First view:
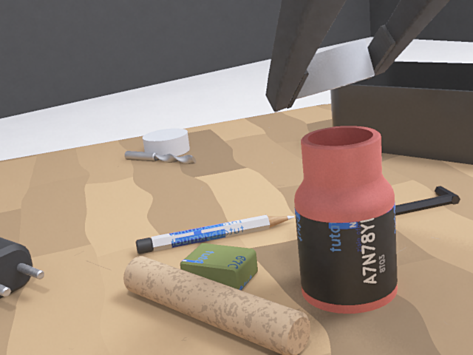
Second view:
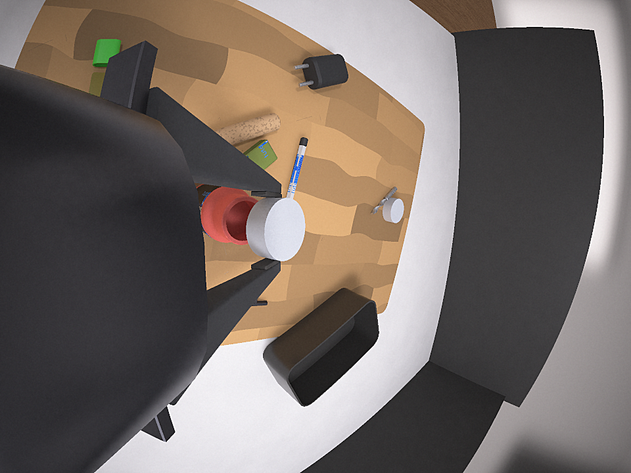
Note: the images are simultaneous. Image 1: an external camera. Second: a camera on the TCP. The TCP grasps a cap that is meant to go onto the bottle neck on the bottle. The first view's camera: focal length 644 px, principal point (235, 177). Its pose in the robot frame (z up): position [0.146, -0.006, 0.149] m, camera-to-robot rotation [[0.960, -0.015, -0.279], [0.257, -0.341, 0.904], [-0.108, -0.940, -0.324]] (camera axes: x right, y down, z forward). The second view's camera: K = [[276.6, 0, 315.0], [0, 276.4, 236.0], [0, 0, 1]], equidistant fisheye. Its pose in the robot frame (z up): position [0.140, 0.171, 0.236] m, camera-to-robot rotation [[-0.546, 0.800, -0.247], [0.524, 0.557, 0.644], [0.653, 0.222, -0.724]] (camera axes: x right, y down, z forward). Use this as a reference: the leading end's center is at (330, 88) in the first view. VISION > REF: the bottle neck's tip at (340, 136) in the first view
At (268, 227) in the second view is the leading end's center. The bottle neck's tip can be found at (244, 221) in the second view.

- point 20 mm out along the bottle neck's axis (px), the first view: (337, 89)
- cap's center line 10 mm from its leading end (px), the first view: (324, 65)
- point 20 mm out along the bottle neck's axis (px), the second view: (259, 226)
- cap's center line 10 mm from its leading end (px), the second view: (280, 228)
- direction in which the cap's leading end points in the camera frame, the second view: [-0.83, -0.11, 0.55]
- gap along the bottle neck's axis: 19 mm
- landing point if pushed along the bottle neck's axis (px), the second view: (253, 221)
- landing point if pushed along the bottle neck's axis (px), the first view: (333, 132)

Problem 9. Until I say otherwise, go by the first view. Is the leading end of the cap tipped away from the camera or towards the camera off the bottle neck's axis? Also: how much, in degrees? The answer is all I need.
10 deg towards

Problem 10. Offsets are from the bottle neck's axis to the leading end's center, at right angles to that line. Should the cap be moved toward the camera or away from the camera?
toward the camera

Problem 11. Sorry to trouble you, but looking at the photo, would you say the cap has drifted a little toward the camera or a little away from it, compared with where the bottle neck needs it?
away

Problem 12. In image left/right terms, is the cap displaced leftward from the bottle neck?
Yes

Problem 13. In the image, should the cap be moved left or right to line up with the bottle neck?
Right

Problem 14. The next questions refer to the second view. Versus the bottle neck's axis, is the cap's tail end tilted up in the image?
yes

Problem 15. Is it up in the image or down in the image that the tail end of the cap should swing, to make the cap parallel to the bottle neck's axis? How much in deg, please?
10 deg down
